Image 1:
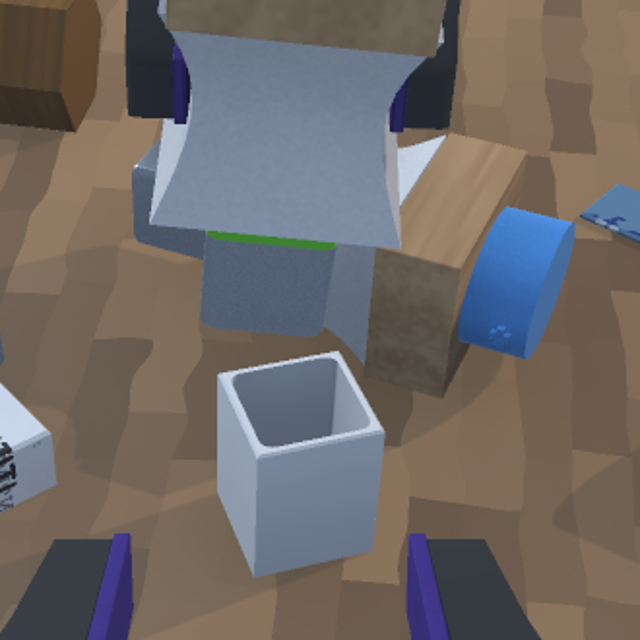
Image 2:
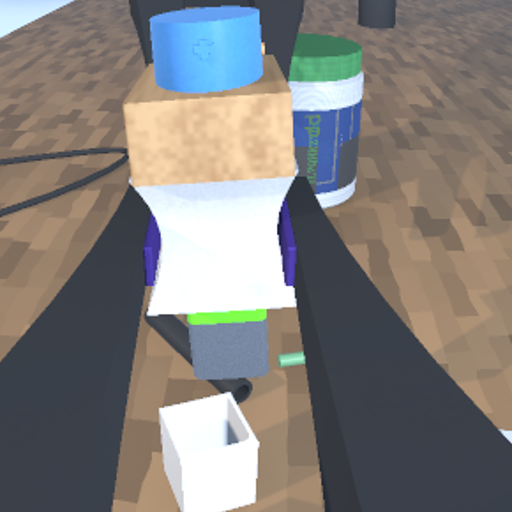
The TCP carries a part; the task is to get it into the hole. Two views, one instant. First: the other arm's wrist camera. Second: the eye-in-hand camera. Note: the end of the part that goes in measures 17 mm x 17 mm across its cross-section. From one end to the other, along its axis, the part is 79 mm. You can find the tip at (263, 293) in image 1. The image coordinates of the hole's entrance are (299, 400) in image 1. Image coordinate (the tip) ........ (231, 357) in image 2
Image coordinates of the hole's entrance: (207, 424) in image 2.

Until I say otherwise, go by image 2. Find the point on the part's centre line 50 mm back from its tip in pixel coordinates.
(215, 156)
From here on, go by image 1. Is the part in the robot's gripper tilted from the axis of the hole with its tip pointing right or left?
Left
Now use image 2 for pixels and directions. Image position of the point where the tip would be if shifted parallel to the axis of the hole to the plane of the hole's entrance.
(230, 419)
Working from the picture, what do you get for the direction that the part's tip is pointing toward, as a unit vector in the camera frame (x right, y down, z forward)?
[0.07, 0.95, 0.30]
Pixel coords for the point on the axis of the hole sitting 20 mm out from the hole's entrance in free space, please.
(205, 366)
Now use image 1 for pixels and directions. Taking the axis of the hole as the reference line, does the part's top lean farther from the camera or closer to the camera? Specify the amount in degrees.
Closer, 4 degrees
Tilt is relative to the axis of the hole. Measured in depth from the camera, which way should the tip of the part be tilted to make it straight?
Toward the camera
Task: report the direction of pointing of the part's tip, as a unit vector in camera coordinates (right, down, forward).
[-0.10, 0.66, 0.74]
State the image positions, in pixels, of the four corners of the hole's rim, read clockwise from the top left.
(227, 375), (334, 355), (374, 426), (262, 449)
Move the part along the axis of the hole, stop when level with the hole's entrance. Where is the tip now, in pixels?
(259, 407)
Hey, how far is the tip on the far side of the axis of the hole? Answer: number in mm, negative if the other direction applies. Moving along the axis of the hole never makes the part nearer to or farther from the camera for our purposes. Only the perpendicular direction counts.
-1.8
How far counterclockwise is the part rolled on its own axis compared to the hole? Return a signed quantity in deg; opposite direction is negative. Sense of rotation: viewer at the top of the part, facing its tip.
-20
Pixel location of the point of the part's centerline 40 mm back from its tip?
(293, 39)
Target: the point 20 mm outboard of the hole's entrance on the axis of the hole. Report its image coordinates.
(305, 293)
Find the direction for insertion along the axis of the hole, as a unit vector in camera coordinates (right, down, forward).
[-0.03, 0.72, 0.70]
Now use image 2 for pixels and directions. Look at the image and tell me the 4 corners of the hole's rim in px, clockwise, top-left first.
(164, 409), (227, 394), (251, 438), (184, 456)
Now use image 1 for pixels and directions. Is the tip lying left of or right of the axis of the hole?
Left
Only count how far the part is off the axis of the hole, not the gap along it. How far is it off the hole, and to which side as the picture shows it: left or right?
6.0 mm to the left
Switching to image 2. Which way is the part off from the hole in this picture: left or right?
right
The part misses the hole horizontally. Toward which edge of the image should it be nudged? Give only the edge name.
left
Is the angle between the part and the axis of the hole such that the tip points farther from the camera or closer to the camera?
Closer
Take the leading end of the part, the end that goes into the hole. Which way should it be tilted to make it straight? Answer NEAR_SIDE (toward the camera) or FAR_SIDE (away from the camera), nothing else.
FAR_SIDE
